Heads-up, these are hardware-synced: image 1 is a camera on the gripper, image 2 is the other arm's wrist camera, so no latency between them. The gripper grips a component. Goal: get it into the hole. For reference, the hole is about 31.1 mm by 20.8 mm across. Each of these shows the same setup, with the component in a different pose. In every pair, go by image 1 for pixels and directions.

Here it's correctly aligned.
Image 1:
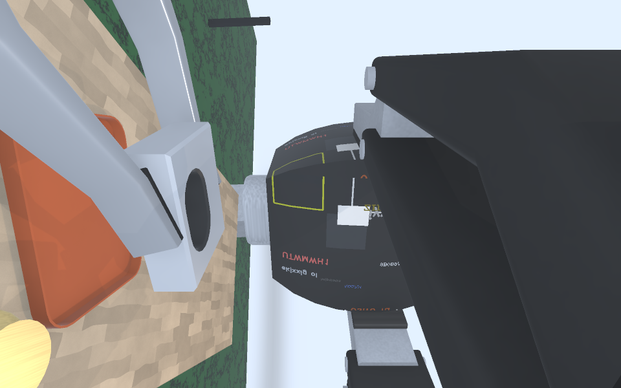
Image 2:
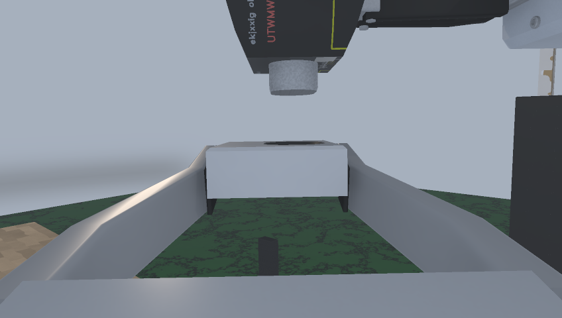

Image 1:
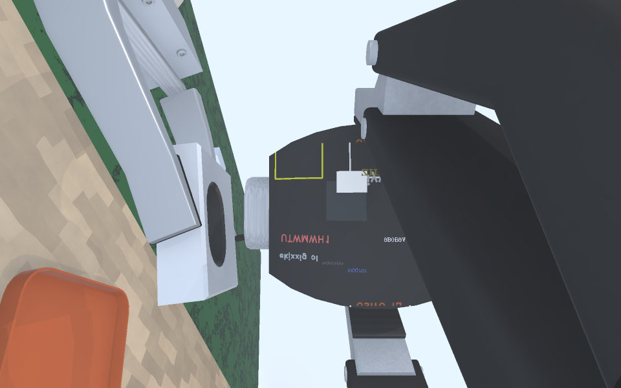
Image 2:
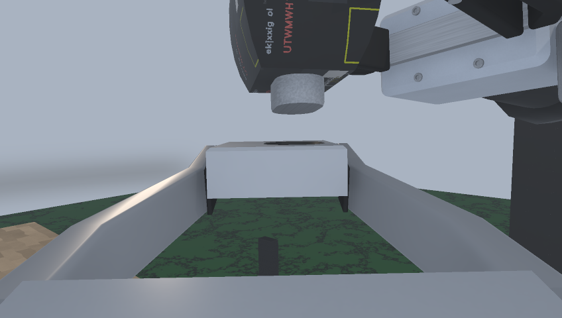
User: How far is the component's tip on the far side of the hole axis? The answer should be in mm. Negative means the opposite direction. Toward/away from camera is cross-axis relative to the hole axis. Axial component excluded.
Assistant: -0.8
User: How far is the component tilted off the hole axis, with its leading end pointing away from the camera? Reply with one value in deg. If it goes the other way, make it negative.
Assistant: 1
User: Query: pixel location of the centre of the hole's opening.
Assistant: (217, 223)
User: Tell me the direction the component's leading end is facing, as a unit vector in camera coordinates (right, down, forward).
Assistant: [-1.00, 0.00, 0.00]

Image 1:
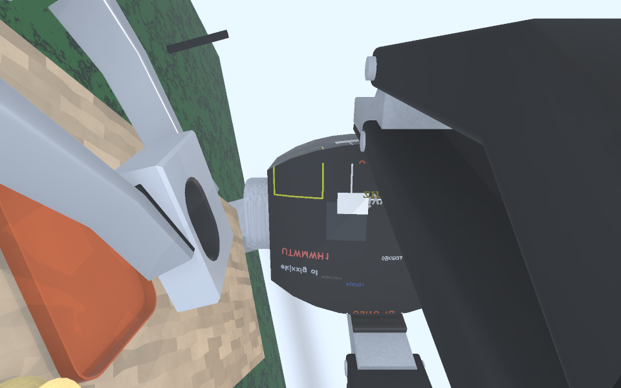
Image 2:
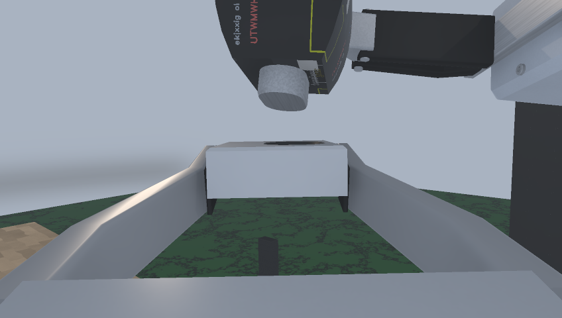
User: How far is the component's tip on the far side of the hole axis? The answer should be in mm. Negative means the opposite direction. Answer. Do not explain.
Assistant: 5.0
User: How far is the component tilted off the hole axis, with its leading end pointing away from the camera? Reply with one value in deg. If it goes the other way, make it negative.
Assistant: 1
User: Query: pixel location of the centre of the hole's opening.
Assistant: (204, 219)
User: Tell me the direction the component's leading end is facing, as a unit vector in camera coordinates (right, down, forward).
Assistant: [-1.00, 0.00, 0.00]

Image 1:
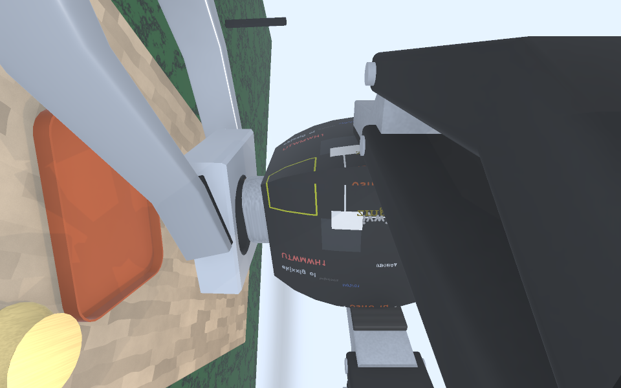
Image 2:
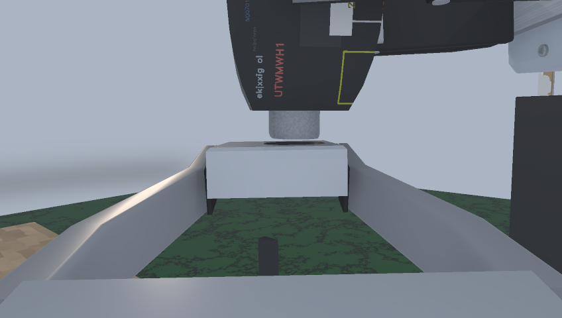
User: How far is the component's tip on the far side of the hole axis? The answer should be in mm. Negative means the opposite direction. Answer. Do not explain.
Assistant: -0.9
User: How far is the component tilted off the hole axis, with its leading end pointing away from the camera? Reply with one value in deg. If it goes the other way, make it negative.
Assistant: 2
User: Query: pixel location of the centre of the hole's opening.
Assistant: (244, 215)
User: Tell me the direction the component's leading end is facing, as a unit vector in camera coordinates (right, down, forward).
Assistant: [-1.00, 0.02, 0.07]

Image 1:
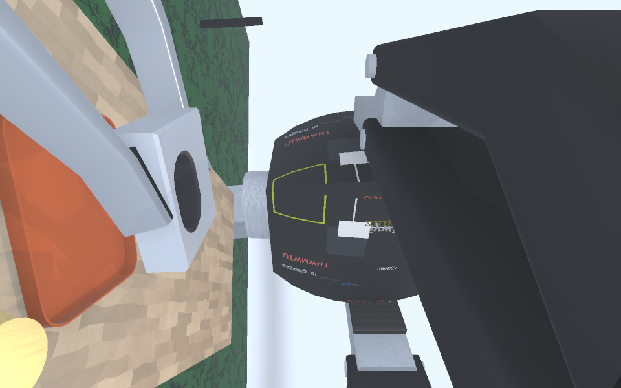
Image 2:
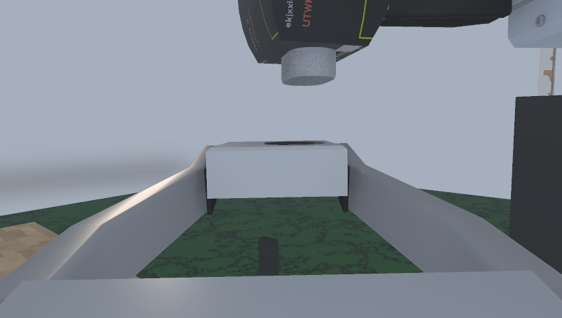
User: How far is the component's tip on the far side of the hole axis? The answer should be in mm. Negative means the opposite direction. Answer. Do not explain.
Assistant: -3.8
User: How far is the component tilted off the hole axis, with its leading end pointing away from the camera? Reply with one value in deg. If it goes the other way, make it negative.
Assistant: 0
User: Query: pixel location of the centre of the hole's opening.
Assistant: (189, 192)
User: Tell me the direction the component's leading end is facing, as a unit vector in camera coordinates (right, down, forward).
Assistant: [-1.00, -0.01, -0.01]

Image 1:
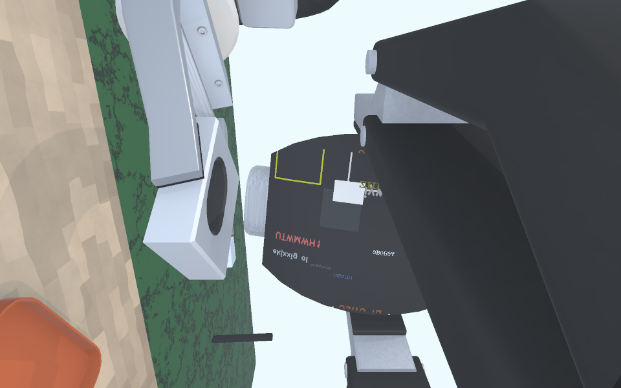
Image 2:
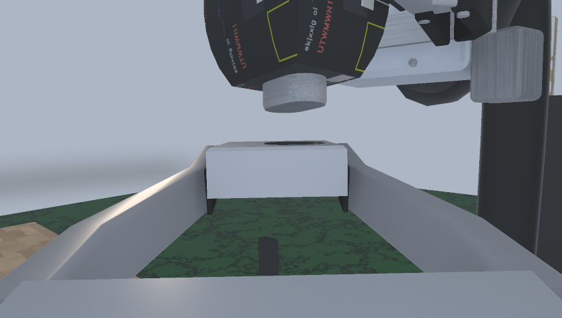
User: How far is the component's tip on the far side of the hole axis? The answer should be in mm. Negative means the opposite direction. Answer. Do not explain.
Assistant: -1.6
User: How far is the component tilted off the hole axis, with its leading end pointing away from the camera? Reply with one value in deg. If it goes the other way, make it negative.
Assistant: 4
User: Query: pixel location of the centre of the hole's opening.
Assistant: (218, 195)
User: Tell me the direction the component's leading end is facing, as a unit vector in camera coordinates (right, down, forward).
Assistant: [-0.99, -0.11, 0.07]
